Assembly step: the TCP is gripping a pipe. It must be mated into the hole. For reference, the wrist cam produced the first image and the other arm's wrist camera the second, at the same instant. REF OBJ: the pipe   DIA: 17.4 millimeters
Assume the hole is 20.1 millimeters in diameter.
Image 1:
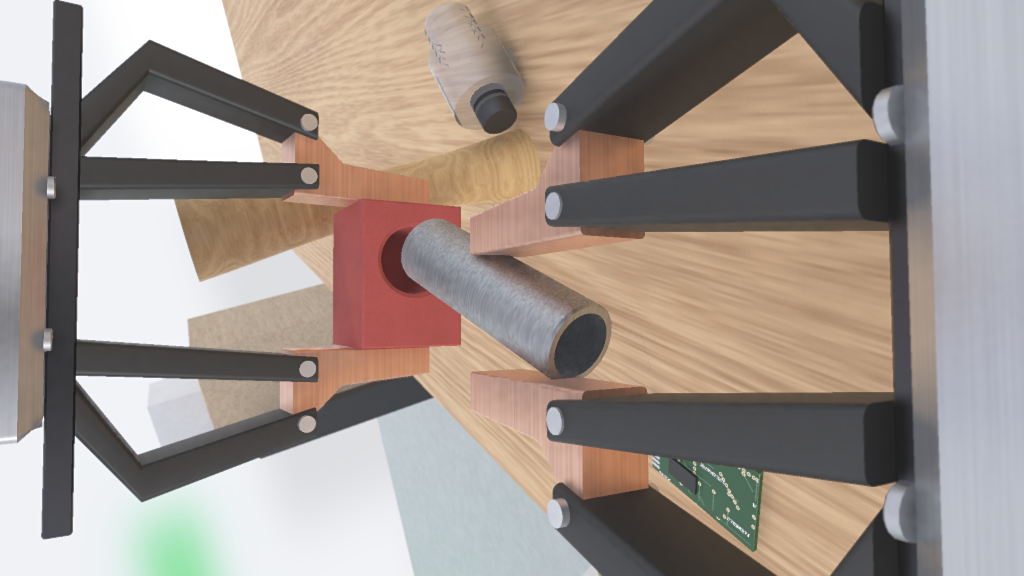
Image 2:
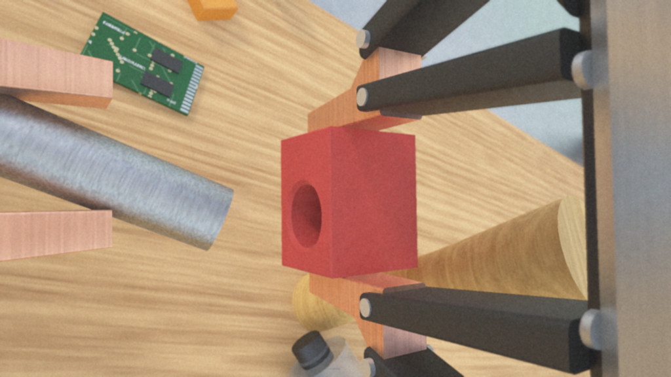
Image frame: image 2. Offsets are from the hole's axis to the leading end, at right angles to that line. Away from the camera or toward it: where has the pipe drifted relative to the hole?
Toward it
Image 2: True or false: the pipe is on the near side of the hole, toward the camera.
True
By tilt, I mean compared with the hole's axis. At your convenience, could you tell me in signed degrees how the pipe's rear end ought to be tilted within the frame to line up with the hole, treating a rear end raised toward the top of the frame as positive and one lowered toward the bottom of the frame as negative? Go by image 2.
-24°
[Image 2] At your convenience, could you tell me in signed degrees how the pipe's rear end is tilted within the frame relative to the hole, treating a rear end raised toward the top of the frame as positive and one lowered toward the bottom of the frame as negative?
+24°
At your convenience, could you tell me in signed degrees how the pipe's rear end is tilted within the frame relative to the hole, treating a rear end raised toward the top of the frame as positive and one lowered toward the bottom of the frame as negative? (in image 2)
+24°
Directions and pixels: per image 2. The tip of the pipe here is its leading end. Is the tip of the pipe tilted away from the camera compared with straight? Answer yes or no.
no
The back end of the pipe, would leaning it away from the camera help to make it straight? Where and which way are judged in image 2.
No
